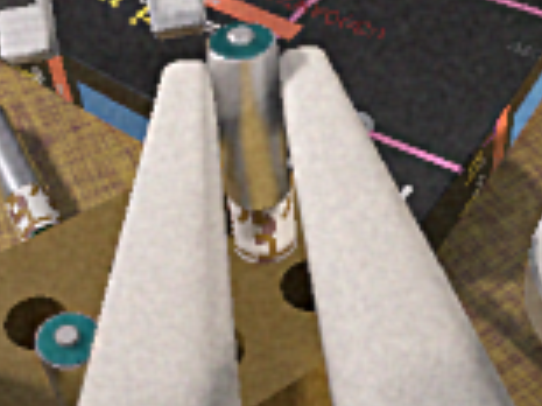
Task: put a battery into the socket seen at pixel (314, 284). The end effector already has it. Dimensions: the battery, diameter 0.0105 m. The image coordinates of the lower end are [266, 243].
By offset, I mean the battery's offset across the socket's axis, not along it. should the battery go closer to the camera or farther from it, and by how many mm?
closer to the camera, 3 mm
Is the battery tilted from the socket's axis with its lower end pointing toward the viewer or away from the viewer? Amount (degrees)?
7° toward
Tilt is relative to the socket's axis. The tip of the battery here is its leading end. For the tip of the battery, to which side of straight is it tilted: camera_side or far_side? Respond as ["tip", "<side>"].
["tip", "camera_side"]
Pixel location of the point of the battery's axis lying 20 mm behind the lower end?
[255, 159]
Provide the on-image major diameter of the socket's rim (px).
68
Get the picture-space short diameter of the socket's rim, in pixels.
53
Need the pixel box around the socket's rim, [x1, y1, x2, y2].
[280, 258, 348, 311]
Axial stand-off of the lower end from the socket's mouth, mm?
10 mm
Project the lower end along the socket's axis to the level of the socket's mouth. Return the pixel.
[269, 275]
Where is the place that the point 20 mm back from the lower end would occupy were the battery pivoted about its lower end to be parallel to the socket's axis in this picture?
[257, 169]
